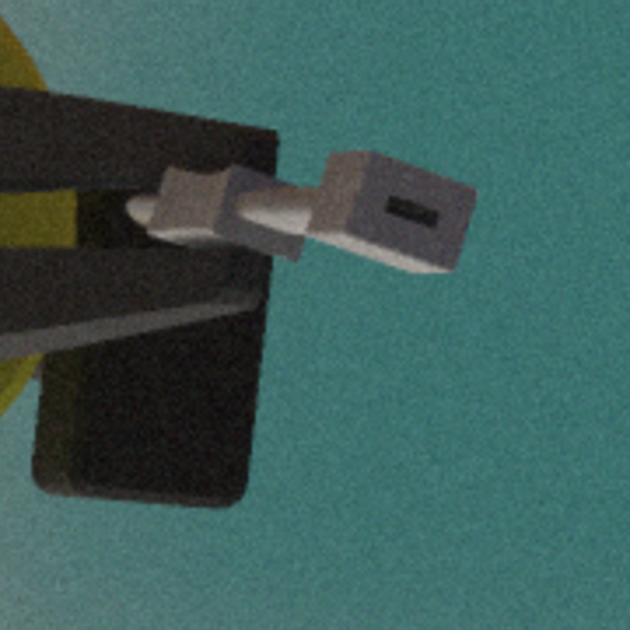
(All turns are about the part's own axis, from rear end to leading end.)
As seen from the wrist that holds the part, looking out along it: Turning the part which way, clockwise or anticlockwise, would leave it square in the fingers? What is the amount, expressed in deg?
Clockwise, 11°
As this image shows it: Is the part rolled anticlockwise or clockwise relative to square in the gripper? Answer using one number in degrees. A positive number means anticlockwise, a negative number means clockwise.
-11
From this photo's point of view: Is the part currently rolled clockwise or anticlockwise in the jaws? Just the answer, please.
Clockwise
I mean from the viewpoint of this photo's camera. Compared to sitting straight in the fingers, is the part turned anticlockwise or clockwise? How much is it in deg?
Clockwise, 11°
